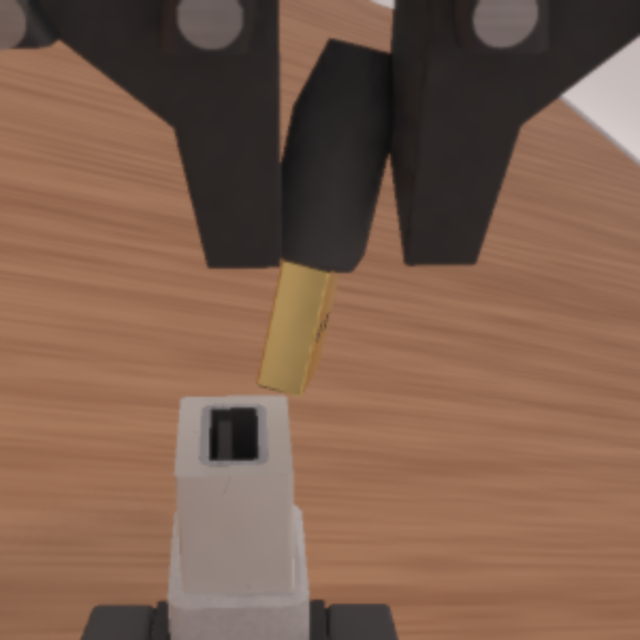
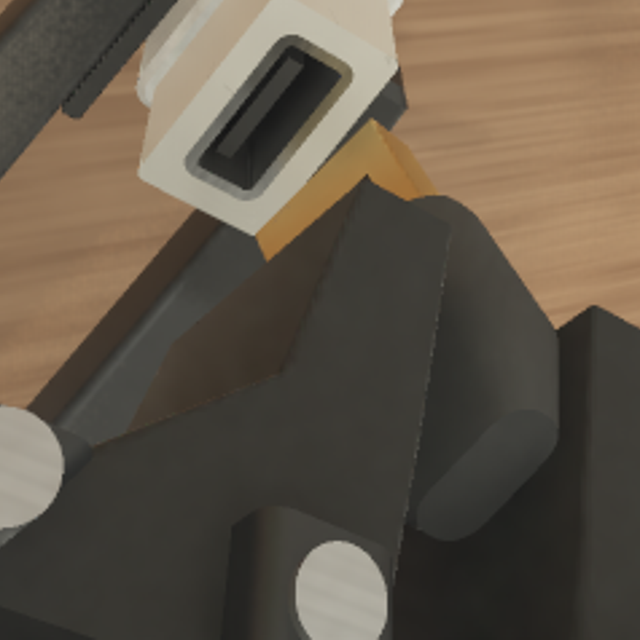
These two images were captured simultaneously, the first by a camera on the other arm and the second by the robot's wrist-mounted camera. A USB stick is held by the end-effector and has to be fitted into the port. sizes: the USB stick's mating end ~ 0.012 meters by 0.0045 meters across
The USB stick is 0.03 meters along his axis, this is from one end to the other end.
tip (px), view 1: (287, 378)
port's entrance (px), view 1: (233, 433)
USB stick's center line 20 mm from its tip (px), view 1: (334, 167)
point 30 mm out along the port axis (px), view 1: (222, 117)
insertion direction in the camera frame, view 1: [0.00, 0.83, 0.56]
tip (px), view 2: (332, 189)
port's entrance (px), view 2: (269, 119)
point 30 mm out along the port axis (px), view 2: (259, 381)
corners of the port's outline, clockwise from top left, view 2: (289, 42), (343, 74), (249, 192), (194, 163)
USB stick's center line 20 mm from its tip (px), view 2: (425, 358)
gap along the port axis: 5.7 mm
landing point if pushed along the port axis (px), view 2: (330, 149)
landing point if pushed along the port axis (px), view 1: (288, 431)
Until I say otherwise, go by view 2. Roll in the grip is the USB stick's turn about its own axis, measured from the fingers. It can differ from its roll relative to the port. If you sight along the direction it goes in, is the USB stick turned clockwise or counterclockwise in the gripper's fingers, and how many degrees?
Clockwise, 11 degrees
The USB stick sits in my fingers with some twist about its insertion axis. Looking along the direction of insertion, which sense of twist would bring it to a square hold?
Counterclockwise
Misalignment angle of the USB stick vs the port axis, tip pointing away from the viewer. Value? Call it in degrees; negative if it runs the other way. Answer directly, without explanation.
-2
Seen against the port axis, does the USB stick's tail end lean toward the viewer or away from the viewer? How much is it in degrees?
2° away
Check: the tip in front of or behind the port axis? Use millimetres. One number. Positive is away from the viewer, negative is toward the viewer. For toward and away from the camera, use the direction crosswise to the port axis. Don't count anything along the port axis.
3.0
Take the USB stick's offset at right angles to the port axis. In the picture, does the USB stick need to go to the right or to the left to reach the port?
It needs to go to the left.
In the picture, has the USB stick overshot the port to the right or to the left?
It has overshot to the right.
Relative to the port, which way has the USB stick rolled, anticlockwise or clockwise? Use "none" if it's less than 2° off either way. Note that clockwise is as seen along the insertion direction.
clockwise
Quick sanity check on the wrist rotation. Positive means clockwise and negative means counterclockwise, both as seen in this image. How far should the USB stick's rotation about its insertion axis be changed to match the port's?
-11°
